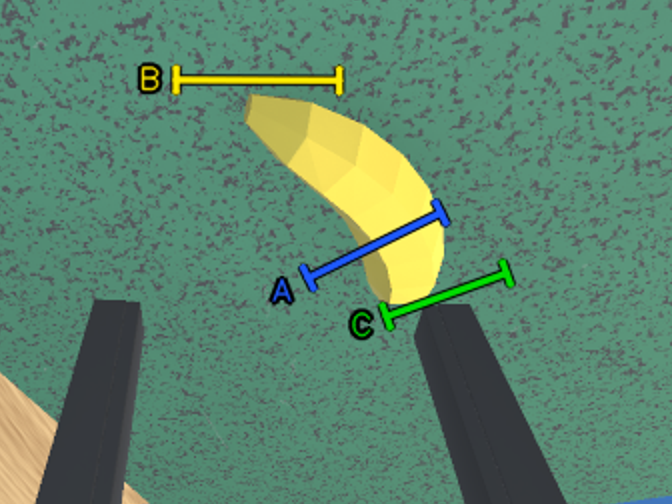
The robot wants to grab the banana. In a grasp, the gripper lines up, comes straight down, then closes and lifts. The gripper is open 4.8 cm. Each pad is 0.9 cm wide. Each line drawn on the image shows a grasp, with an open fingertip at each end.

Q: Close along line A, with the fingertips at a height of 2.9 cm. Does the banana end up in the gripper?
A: No.
